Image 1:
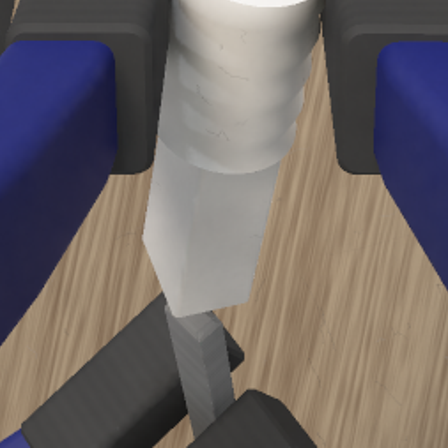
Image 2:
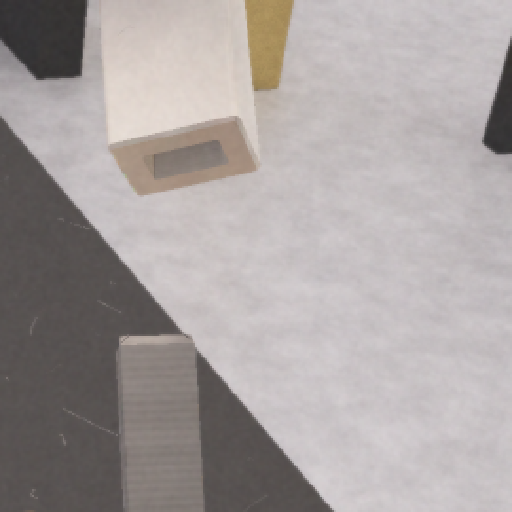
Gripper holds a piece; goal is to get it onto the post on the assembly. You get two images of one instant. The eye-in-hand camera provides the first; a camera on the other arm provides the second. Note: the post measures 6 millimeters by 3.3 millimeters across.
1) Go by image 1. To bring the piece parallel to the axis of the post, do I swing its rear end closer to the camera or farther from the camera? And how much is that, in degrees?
8 deg closer
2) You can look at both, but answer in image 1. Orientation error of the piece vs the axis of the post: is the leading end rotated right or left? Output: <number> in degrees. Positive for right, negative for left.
-14
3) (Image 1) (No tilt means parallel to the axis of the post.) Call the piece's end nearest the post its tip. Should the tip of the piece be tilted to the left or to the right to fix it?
The tip should be tilted to the right.
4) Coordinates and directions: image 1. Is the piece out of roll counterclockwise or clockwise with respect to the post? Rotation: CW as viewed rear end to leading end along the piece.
Clockwise
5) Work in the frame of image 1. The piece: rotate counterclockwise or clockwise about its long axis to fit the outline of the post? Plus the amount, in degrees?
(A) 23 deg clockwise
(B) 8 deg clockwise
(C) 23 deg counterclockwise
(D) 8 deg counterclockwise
C
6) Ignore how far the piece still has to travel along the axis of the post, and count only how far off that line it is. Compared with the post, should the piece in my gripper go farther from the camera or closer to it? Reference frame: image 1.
It should go farther from the camera.
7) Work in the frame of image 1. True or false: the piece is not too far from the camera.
True
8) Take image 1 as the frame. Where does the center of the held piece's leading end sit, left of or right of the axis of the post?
Right
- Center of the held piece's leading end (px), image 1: x=194, y=269
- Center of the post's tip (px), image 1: x=192, y=311
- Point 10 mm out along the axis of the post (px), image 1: x=183, y=264
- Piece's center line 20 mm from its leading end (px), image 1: x=222, y=127
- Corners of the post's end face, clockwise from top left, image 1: x=165, y=303, x=185, y=286, x=219, y=318, x=199, y=337
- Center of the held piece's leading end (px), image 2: x=185, y=160
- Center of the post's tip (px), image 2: x=154, y=337
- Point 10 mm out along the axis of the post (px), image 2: x=147, y=210
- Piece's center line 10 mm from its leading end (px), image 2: x=176, y=51
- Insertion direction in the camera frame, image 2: [0.05, 1.00, -0.02]
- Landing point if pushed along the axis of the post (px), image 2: x=194, y=334
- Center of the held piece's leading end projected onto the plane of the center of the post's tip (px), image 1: x=206, y=334
